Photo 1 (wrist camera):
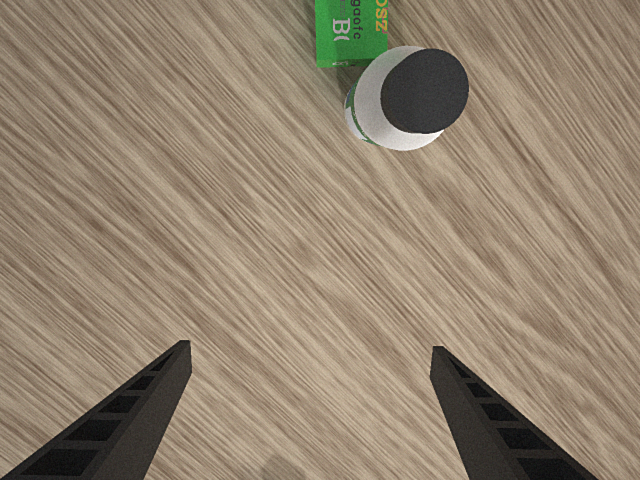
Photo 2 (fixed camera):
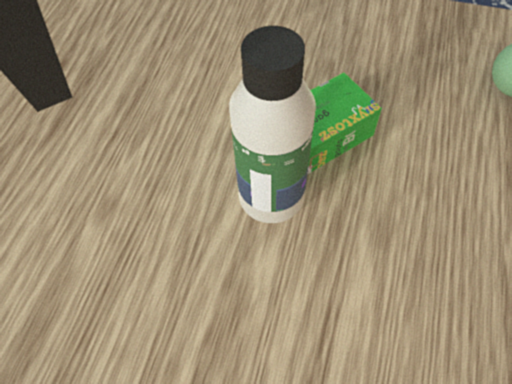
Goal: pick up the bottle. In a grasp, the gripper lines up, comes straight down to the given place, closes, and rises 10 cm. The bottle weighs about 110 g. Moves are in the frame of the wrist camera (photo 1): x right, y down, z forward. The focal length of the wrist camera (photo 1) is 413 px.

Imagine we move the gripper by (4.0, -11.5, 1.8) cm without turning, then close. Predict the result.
It slips out as the fingers close.

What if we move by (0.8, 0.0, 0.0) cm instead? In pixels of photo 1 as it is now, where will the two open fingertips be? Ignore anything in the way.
(214, 356) and (454, 361)

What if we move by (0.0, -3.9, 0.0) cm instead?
(191, 243) and (431, 249)

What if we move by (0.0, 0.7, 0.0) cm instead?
(191, 375) and (431, 381)

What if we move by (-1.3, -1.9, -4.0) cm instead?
(87, 323) and (421, 331)

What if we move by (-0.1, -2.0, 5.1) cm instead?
(223, 283) and (400, 287)

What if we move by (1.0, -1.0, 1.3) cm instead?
(227, 320) and (447, 325)

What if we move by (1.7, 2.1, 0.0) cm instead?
(241, 417) and (480, 422)
